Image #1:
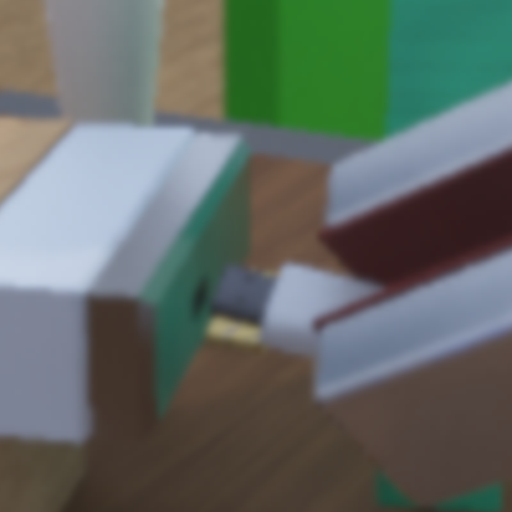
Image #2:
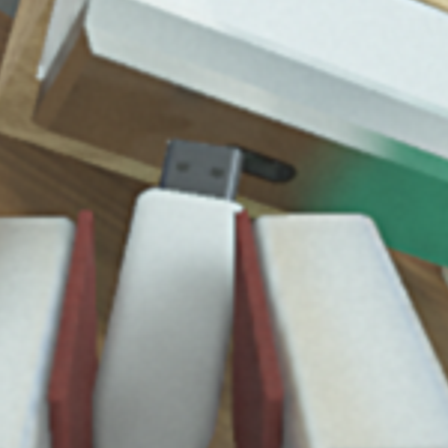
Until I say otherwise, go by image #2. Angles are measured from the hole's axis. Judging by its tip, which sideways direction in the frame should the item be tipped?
Left
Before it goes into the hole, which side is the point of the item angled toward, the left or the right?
It's angled toward the right.
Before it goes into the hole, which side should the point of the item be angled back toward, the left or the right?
It should be angled back toward the left.
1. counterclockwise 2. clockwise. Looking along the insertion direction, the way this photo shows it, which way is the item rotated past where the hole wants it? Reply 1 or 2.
1
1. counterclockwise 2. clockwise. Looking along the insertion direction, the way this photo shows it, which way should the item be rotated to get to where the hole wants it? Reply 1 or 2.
2
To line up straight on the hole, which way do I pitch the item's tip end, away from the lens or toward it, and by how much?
Away from the lens, 9°
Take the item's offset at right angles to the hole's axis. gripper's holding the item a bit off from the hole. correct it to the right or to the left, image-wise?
to the right
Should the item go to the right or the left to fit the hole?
It should go to the right.
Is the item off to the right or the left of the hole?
It's off to the left.
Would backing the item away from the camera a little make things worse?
No
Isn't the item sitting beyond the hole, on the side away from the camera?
No
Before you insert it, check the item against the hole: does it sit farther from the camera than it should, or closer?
Closer
